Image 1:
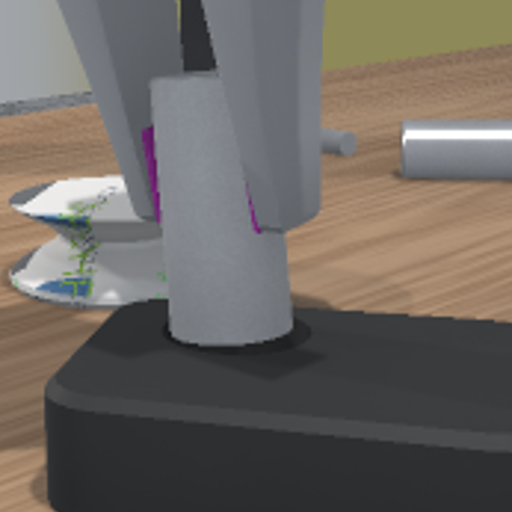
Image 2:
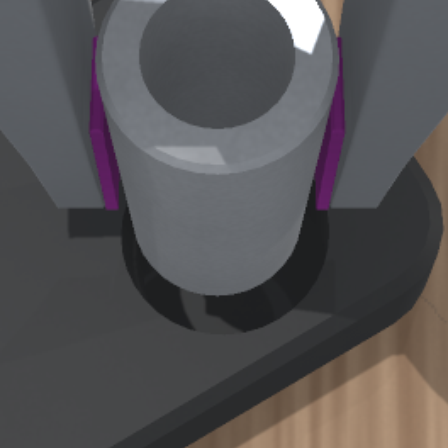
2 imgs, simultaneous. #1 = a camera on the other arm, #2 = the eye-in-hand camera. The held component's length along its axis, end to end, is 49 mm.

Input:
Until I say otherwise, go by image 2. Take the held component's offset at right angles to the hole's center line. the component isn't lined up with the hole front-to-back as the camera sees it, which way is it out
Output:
back, away from the camera

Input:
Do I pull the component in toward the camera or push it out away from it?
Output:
Pull it in toward the camera, 3 mm.

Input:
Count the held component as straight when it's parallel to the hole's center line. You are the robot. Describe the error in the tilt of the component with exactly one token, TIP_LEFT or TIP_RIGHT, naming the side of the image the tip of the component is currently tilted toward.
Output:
TIP_LEFT

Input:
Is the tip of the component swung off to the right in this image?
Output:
No.
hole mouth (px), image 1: (236, 330)
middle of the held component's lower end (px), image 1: (231, 328)
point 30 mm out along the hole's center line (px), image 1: (233, 177)
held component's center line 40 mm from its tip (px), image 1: (214, 120)
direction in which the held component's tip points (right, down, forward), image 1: [0.09, 0.99, 0.06]
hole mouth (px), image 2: (224, 232)
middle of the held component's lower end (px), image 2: (217, 213)
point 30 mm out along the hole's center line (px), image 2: (203, 155)
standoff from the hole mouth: 1 mm
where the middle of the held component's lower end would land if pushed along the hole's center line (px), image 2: (217, 215)
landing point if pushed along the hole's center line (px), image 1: (231, 334)

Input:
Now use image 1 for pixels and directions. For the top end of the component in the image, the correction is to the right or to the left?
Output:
right

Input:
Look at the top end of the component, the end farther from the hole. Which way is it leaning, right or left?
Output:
Left
